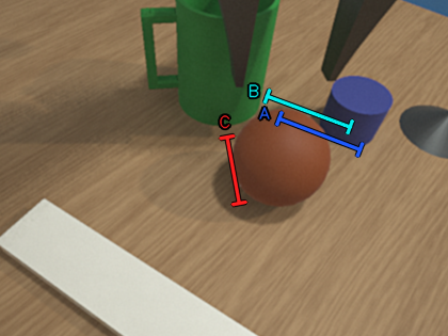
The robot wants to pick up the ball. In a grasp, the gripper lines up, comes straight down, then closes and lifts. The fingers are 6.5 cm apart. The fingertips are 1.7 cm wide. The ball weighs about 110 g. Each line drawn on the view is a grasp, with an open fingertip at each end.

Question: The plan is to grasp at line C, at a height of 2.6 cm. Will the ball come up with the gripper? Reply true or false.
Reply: false
